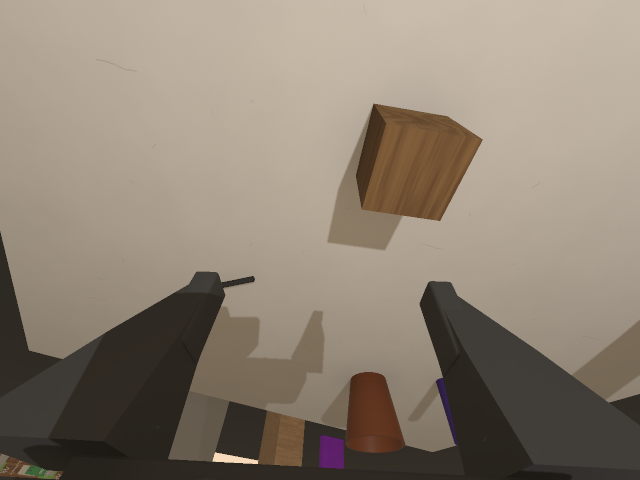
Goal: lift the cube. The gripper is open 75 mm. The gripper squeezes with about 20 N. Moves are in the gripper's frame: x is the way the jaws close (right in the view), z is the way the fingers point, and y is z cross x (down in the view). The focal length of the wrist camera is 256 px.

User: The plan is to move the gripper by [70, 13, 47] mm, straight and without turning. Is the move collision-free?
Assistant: Yes
